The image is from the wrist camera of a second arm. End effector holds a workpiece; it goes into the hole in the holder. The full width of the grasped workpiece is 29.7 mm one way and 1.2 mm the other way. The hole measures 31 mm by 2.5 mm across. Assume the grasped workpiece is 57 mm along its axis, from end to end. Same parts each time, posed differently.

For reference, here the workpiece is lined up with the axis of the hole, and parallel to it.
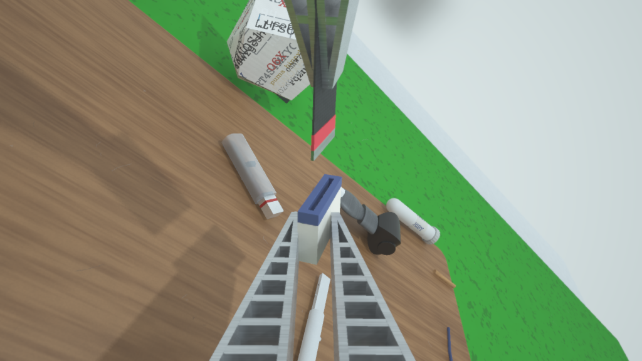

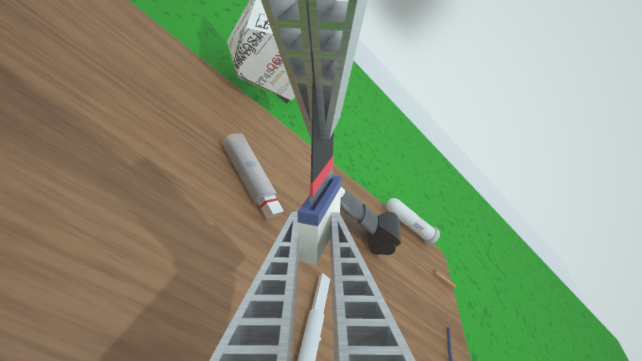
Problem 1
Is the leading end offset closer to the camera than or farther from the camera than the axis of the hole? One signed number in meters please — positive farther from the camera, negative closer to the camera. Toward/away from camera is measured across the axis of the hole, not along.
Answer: 0.0000

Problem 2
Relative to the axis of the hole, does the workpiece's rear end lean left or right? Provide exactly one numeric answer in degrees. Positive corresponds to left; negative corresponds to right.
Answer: 0.3

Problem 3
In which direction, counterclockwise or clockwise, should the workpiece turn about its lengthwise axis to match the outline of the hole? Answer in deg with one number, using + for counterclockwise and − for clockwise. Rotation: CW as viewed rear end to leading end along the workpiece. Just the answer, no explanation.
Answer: 0.0

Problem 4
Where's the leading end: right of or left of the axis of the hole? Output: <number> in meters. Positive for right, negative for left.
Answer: 0.0000
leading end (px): (321, 189)
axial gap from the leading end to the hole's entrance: 0.0017 m

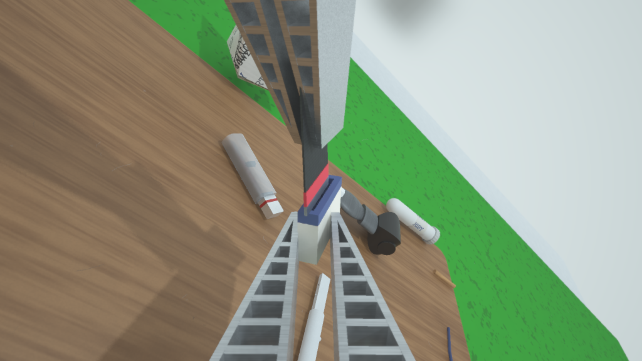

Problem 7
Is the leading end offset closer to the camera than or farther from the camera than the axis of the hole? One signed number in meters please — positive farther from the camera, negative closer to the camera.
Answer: -0.0059

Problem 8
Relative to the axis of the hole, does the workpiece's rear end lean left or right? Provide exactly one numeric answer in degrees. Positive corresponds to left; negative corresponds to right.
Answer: 3.1

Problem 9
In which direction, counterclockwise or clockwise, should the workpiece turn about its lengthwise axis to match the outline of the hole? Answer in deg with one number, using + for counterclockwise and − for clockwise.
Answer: 0.0

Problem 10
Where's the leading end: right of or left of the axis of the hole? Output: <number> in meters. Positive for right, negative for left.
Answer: -0.0018
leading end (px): (317, 198)
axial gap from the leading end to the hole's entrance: 0.0002 m

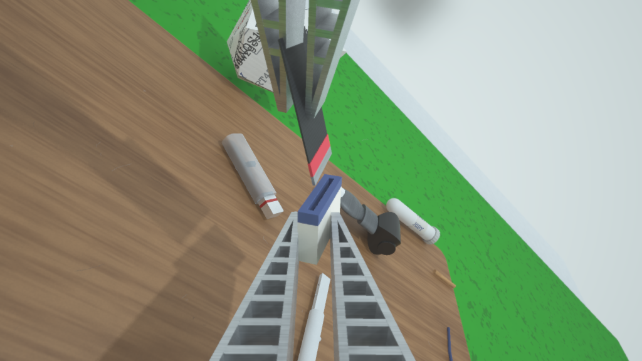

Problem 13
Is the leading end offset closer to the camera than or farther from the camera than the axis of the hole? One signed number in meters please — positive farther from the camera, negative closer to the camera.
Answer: 0.0075

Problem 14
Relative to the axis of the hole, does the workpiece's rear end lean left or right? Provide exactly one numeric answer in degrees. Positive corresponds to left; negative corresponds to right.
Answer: 13.4

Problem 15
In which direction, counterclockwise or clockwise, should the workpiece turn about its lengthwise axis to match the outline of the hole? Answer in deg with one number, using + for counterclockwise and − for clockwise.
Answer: -2.1

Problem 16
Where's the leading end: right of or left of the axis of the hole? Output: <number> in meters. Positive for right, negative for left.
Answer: 0.0001
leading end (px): (323, 168)
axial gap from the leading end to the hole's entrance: 0.0081 m

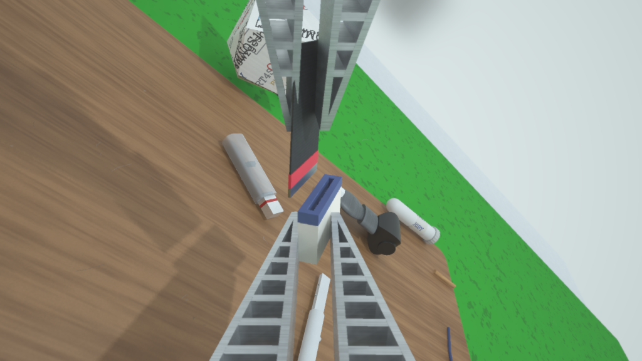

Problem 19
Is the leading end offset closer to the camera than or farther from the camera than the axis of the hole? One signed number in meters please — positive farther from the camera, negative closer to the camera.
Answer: 0.0006

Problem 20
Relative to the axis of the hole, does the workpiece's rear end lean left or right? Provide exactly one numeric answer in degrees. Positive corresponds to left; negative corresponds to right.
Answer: -2.3

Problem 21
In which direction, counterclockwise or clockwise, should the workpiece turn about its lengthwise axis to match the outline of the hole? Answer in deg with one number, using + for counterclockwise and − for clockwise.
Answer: 3.0

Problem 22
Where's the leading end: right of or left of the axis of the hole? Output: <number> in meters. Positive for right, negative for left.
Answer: -0.0080
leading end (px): (303, 182)
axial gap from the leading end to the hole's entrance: 0.0042 m

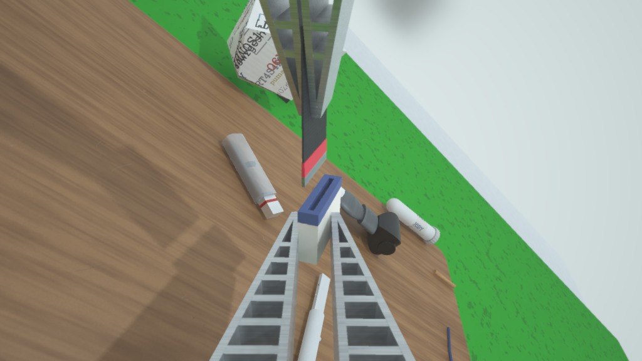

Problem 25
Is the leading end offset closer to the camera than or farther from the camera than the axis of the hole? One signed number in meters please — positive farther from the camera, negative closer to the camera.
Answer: -0.0004

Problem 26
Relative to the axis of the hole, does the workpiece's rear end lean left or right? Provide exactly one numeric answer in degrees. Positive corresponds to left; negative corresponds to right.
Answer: 1.2

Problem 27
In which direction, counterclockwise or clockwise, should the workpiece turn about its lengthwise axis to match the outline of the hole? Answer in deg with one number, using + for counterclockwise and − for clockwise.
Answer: 0.0

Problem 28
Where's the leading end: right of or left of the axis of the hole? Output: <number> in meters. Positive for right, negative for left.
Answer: -0.0032
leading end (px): (315, 171)
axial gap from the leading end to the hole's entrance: 0.0099 m

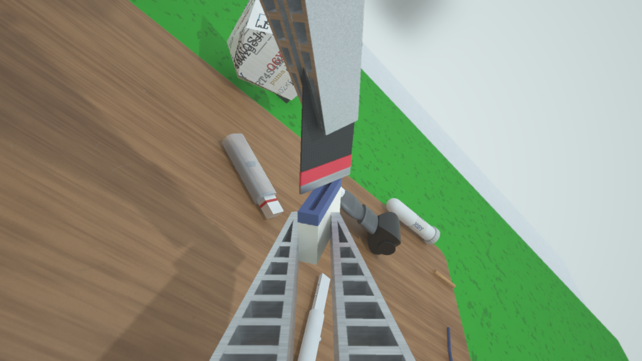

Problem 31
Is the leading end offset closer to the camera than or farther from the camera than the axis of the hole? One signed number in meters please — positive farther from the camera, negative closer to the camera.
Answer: 0.0026

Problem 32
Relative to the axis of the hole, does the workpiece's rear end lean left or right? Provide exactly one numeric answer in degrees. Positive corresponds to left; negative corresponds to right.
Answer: -1.1

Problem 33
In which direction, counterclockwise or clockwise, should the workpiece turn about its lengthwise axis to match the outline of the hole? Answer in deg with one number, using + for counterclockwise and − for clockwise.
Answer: 29.3

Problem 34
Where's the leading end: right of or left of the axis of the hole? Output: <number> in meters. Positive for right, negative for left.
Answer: 0.0015
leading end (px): (325, 183)
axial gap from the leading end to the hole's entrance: 0.0031 m

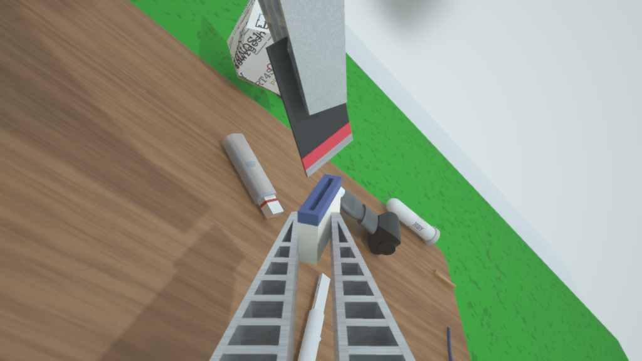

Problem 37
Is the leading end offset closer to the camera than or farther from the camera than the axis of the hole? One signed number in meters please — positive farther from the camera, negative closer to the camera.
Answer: 0.0110

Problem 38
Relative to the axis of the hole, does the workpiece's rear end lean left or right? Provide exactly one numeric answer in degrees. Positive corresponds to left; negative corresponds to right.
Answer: 13.4

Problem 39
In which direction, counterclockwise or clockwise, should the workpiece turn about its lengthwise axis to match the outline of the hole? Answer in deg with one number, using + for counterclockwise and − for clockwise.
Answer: 28.8

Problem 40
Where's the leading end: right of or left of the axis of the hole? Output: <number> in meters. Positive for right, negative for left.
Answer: 0.0031
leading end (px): (330, 157)
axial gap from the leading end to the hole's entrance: 0.0119 m
